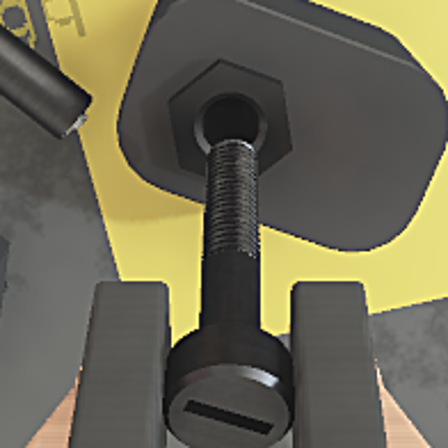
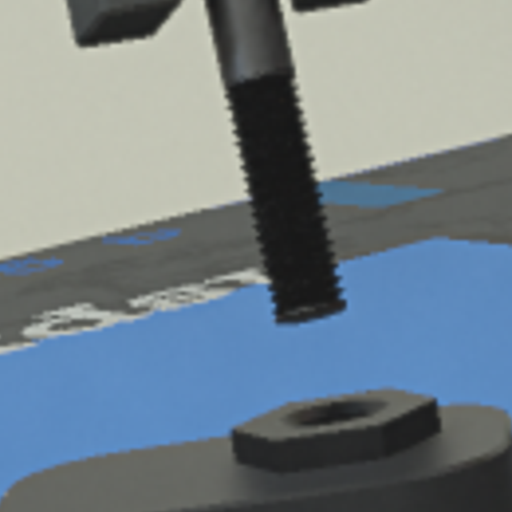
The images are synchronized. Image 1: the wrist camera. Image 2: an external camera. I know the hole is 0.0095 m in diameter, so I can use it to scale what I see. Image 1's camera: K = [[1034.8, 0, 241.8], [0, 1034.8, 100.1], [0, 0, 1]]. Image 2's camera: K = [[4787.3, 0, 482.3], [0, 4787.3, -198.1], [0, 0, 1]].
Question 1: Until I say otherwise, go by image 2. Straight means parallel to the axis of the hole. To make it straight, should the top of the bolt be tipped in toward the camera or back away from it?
It should be tipped 18 degrees in toward the camera.
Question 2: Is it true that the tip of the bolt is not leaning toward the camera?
No
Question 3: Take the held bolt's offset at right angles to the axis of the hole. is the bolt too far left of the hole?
yes
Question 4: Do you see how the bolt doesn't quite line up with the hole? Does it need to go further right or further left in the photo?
It needs to go further right.
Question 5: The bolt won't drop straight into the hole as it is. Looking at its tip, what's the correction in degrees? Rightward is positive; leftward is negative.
-3°
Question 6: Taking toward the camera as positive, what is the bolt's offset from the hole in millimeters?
-2.0 mm
